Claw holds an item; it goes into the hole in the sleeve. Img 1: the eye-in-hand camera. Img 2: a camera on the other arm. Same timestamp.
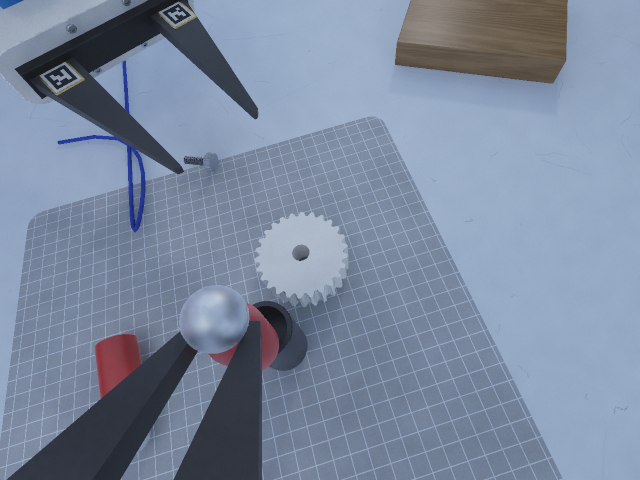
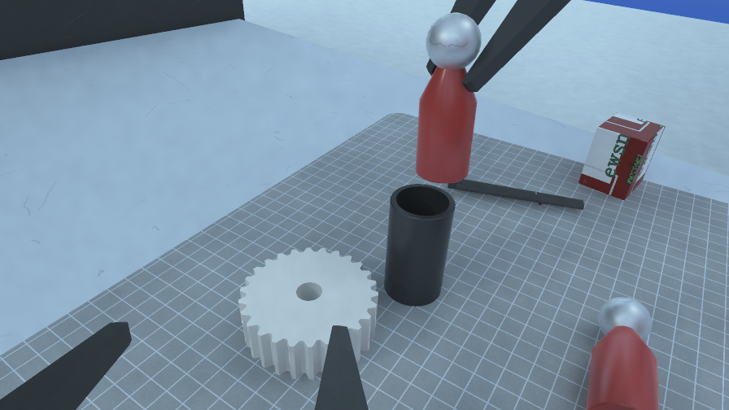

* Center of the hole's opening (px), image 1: [263, 329]
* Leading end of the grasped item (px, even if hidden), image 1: [253, 345]
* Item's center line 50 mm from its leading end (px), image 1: [217, 319]
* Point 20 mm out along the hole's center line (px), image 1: [251, 319]
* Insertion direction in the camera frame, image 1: [0.10, 0.44, 0.89]
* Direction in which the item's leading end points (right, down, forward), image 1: [0.03, 0.44, 0.90]
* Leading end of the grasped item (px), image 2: [441, 171]
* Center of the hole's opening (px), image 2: [422, 200]
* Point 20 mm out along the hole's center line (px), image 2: [427, 158]
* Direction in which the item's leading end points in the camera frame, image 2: [0.01, 0.85, 0.52]
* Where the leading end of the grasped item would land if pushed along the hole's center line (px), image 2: [438, 193]
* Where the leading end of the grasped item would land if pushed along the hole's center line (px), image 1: [260, 349]
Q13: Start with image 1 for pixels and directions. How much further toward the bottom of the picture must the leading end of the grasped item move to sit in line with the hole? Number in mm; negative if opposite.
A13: -9.1
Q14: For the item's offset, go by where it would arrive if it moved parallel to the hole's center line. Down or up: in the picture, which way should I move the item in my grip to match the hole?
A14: up
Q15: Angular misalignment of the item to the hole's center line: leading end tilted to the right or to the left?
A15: Left
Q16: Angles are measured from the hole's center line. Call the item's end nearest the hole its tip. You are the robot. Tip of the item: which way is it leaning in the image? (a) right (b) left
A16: b
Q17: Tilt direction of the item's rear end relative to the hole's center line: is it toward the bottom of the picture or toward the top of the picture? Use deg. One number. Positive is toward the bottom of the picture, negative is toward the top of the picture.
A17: 0
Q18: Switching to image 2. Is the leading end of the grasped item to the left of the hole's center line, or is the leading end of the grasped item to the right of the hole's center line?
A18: Right
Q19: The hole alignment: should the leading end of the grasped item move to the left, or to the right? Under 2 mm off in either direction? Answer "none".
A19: Left
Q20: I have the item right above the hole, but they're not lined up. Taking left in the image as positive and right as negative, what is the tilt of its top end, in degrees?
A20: 3°
